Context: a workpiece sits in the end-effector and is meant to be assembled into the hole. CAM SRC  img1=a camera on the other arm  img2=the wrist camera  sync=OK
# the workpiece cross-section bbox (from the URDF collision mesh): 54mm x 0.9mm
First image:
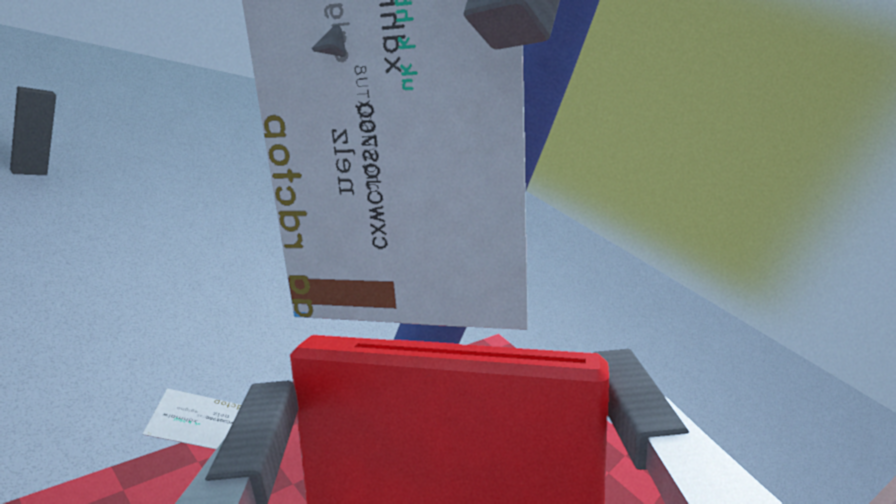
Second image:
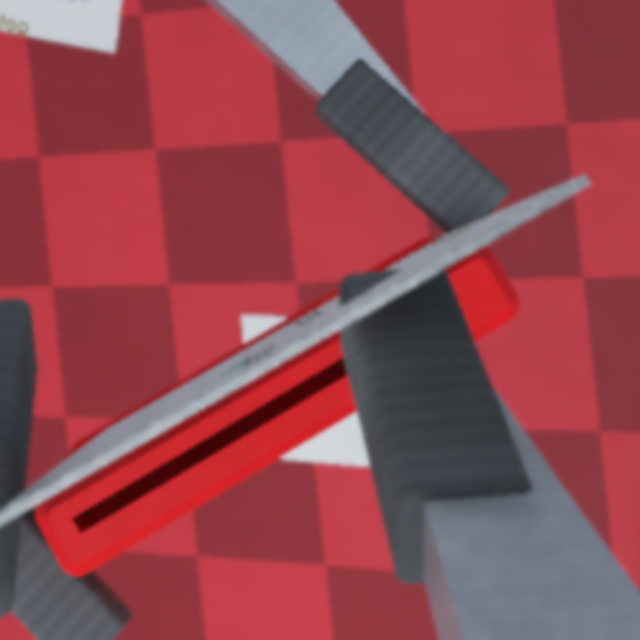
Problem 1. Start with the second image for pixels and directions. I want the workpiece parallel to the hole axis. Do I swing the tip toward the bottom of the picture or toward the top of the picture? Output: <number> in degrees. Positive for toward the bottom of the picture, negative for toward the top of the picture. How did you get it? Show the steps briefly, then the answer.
Tip at (279, 333)
50 mm back along its center line: (285, 340)
If it were straight, that would be at (302, 376)
The difference has a component of 35.6 px toward the top of the picture
At about 10.01 px/mm, that's 35.6 / 10.01 = 3.6 mm
Its tail end leans asin(3.6 / 50) = 4° that way, so its tip points toward the bottom of the picture
Answer: -4
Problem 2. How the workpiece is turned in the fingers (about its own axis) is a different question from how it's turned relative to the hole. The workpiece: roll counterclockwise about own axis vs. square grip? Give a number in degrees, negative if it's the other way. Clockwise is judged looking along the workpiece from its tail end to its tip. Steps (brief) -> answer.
Across its tip, its midline runs from (117, 427) to (438, 242)
Square in the fingers, that would run from (95, 347) to (464, 319)
So it's rolled about 25° counterclockwise
Answer: 25
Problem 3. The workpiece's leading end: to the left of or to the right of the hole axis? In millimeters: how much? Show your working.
Tip at (279, 333), hole at (244, 426)
Gap along the axis ≈ 10.6 mm
Pushed straight in, it lands at (276, 327)
Its miss has a component of 32.2 px right
Scale that way ≈ 6.87 px/mm
Offset = 32.2 / 6.87 = 4.7 mm
Answer: Right, 4.7 mm
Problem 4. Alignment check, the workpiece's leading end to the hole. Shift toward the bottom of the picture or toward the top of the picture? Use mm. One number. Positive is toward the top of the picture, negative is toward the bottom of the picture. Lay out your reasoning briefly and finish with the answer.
Tip at (279, 333), hole at (244, 426)
Gap along the axis ≈ 10.6 mm
Pushed straight in, it lands at (276, 327)
Its miss has a component of 98.8 px toward the top of the picture
Scale that way ≈ 7.08 px/mm
Offset = 98.8 / 7.08 = 14.0 mm
Answer: -14.0
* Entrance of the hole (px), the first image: (464, 352)
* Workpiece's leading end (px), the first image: (404, 322)
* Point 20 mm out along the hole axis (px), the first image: (461, 271)
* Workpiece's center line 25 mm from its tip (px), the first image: (393, 212)
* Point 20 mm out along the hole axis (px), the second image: (247, 449)
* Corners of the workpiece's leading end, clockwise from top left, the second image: (115, 424), (436, 239), (440, 244), (118, 430)
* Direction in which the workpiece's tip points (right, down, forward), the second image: [0.03, 0.23, 0.97]
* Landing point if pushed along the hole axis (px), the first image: (407, 367)
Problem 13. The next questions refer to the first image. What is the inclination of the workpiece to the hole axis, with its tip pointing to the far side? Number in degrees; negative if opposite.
4
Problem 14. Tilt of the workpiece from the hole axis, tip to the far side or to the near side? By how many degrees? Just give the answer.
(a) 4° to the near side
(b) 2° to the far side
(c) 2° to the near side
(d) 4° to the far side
d
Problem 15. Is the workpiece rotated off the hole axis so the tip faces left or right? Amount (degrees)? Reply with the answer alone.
Right, 2°
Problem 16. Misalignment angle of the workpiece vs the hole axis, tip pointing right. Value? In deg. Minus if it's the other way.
2
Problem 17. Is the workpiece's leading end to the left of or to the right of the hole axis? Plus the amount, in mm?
Left, 13.3 mm
